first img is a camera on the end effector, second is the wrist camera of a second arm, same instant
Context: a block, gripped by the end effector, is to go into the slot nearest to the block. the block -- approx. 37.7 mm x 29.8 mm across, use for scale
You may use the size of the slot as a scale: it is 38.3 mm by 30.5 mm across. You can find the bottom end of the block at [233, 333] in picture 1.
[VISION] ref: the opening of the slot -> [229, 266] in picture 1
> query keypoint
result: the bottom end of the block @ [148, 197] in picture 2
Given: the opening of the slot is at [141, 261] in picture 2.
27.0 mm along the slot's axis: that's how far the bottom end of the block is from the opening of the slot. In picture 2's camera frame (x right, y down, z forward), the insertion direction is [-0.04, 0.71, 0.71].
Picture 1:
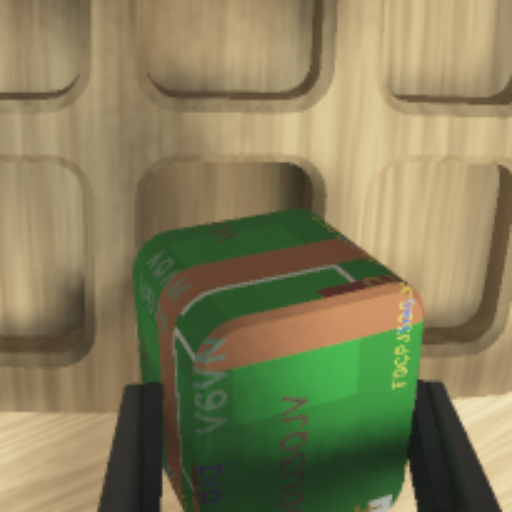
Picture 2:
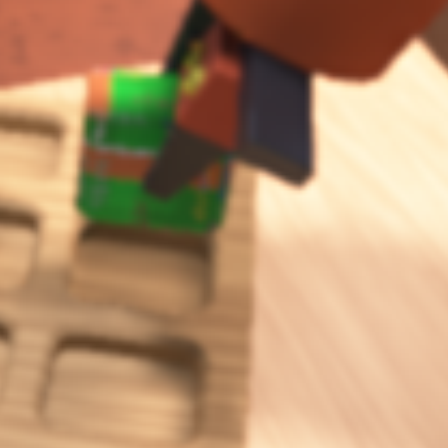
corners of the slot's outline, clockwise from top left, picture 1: [146, 165], [318, 165], [301, 355], [145, 359]
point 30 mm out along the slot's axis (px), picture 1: [254, 345]
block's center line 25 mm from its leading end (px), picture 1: [304, 424]
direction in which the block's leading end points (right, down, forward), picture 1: [-0.25, -0.32, 0.91]
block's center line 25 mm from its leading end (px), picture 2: [161, 109]
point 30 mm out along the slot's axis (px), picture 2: [152, 182]
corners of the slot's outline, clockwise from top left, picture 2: [81, 213], [213, 231], [206, 312], [64, 292]
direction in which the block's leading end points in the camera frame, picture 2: [-0.09, 0.85, 0.52]
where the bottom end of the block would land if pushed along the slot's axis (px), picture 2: [138, 268]
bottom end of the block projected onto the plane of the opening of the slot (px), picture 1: [214, 264]
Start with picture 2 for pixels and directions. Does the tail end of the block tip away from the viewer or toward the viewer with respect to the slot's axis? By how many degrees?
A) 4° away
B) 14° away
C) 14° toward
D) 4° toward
B
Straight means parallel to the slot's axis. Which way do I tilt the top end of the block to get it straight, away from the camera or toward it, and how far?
Toward the camera, 14 degrees
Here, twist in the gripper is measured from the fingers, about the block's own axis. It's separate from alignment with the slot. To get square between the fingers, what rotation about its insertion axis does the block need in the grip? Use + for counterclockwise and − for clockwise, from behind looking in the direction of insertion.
-4°
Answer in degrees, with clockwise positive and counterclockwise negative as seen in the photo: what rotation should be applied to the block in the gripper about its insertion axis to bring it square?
+4°
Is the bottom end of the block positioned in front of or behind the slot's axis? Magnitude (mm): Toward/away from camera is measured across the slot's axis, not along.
in front, 2.8 mm
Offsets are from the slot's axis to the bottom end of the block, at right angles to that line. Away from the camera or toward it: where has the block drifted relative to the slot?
Toward it
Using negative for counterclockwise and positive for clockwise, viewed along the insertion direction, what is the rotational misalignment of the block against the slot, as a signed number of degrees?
-5°
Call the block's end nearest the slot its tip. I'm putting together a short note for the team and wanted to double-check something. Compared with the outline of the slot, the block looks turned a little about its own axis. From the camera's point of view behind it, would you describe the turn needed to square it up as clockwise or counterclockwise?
Clockwise
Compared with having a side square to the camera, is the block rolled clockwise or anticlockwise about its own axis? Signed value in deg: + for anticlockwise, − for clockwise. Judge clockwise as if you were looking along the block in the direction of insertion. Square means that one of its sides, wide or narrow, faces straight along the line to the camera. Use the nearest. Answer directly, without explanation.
5
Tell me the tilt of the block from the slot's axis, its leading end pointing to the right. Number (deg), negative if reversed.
-1
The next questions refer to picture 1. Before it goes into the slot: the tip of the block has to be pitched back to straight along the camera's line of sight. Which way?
Away from the lens
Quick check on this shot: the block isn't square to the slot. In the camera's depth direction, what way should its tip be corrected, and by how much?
Away from the camera, 5°
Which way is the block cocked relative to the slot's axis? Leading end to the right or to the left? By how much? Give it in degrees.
left, 13°
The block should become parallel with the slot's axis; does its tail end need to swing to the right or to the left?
left
